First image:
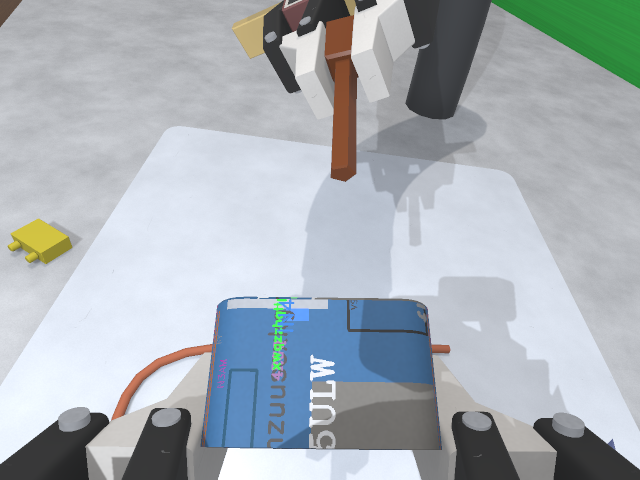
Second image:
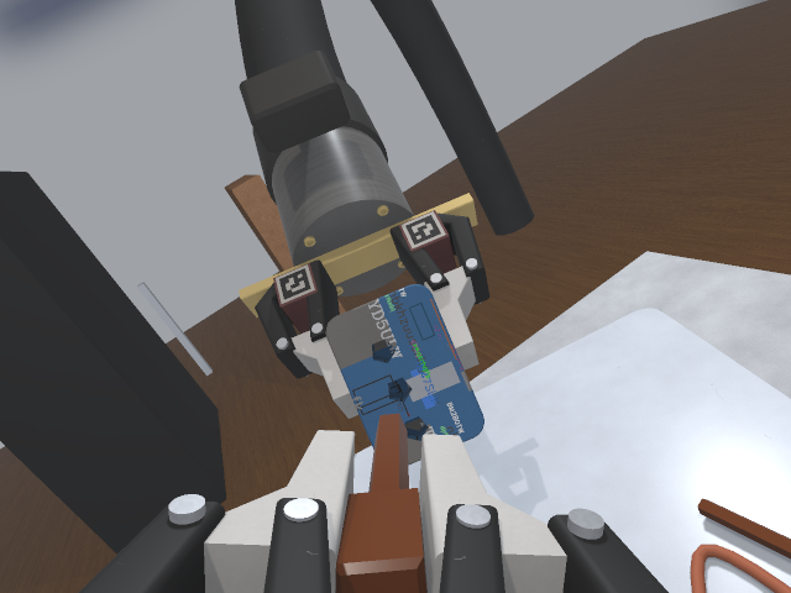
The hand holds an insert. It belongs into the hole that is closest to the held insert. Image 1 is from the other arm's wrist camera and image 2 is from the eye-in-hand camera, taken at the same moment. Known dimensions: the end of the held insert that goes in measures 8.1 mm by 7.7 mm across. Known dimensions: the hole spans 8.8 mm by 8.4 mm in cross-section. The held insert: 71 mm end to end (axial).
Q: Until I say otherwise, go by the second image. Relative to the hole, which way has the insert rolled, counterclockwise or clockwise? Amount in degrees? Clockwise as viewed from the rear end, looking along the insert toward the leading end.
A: 17 deg clockwise
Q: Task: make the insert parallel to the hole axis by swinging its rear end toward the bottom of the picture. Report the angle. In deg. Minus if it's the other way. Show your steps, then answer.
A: Leading end at (391, 426)
50 mm back along its center line: (386, 525)
If it were straight, that would be at (386, 499)
The difference has a component of 27.2 px toward the bottom of the picture
At about 6.0 px/mm, that's 27.2 / 6.0 = 4.5 mm
Its rear end leans asin(4.5 / 50) = 5° that way, so its leading end points toward the top of the picture
=> -5
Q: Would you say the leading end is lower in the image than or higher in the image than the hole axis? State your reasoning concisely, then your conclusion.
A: Leading end at (391, 426), hole at (399, 390)
Gap along the axis ≈ 49.2 mm
Pushed straight in, it lands at (393, 392)
Its miss has a component of 2.3 px toward the bottom of the picture
Scale that way ≈ 2.84 px/mm
Offset = 2.3 / 2.84 = 0.8 mm
=> Lower
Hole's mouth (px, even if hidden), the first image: (335, 338)
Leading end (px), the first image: (342, 174)
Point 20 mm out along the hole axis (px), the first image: (335, 264)
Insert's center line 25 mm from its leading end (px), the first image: (343, 115)
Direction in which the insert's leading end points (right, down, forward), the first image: [-0.05, 0.86, -0.51]
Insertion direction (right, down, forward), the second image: [0.01, 0.00, 1.00]
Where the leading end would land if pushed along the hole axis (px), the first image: (344, 338)
